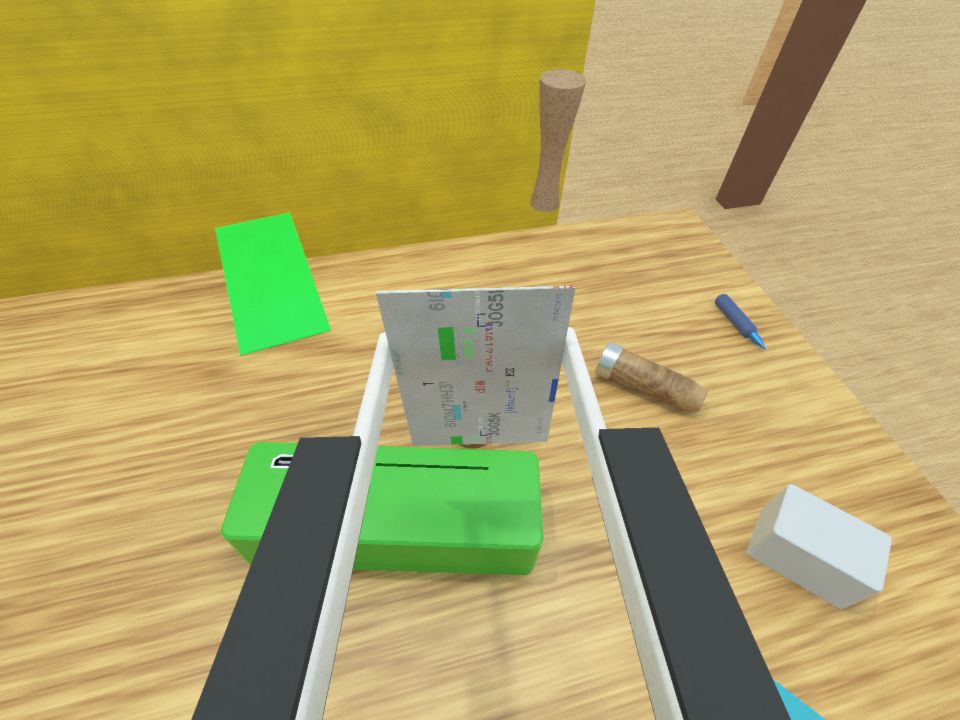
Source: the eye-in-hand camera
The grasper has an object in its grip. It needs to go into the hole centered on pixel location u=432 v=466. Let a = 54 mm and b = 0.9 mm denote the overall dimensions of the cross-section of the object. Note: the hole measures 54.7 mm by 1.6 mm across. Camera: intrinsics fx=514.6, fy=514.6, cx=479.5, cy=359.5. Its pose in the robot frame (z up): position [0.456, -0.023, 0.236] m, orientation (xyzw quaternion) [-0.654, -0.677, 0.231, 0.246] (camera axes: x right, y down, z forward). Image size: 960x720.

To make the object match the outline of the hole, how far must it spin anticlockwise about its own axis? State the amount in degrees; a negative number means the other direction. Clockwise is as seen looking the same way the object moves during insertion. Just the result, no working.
-3
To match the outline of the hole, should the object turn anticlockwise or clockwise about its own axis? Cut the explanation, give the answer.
clockwise
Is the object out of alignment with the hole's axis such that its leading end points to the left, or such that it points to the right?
right
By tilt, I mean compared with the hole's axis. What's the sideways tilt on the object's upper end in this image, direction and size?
Left, 3°
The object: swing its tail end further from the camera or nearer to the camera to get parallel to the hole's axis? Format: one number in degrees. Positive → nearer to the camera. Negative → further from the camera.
-2
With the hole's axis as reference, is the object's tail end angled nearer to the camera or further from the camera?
nearer
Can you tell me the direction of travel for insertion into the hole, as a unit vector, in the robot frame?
[0.00, 0.00, -1.00]
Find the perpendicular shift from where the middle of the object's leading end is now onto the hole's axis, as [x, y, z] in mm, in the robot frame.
[-12.5, -22.1, 0.0]
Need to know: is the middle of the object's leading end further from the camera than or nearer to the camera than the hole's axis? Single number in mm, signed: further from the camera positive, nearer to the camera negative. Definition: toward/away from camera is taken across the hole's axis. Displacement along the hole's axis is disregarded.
-14.0
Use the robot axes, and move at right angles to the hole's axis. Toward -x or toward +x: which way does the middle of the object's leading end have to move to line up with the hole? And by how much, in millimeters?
12.5 mm -x
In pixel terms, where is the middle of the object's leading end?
(480, 443)
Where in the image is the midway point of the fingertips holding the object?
(477, 345)
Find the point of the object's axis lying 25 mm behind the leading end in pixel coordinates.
(479, 409)
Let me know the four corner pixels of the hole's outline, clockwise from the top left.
(377, 463), (487, 466), (487, 469), (377, 466)
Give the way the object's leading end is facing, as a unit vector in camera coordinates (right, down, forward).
[0.01, 0.61, 0.79]
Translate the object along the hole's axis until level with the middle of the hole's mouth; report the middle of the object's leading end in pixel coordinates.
(477, 492)
